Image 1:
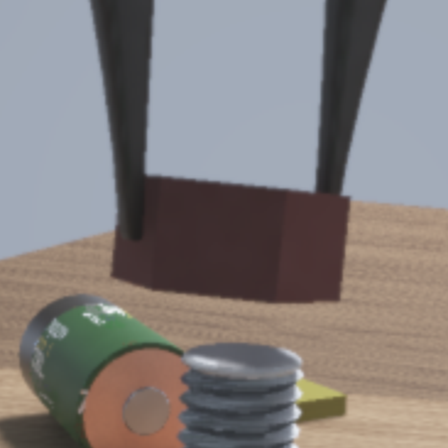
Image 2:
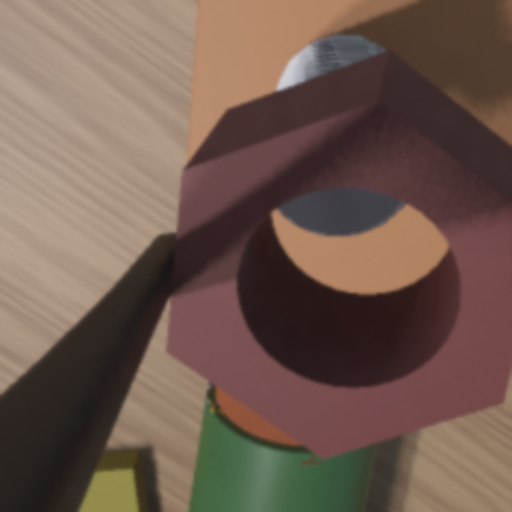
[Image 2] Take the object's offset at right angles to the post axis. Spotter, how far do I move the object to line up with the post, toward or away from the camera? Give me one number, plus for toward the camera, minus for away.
+1.9 mm
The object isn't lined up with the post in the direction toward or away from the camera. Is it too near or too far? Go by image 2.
Too far
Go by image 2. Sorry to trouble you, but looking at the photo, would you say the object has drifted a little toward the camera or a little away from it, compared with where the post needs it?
away
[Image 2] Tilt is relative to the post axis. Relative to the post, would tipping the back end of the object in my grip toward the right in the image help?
Yes
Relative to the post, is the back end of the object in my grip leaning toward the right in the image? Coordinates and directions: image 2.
No
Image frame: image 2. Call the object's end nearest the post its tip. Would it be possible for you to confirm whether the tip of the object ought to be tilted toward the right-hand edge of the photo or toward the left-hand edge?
It ought to be tilted toward the left-hand edge.
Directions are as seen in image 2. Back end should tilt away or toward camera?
toward
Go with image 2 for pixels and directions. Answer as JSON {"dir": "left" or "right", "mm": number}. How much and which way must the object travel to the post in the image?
{"dir": "left", "mm": 3.7}
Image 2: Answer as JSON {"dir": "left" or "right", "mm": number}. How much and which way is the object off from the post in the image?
{"dir": "right", "mm": 3.7}
